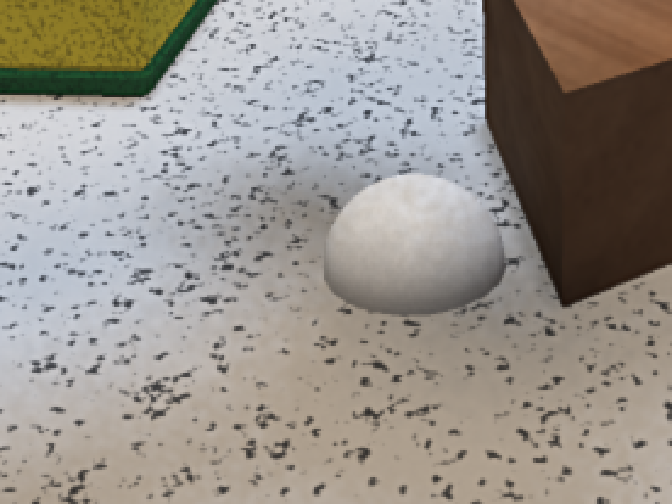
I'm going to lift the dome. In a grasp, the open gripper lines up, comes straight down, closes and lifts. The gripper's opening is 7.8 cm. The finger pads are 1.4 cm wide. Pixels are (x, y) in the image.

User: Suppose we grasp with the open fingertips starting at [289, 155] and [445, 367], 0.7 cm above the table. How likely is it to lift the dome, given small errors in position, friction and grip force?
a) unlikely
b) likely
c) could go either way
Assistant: c
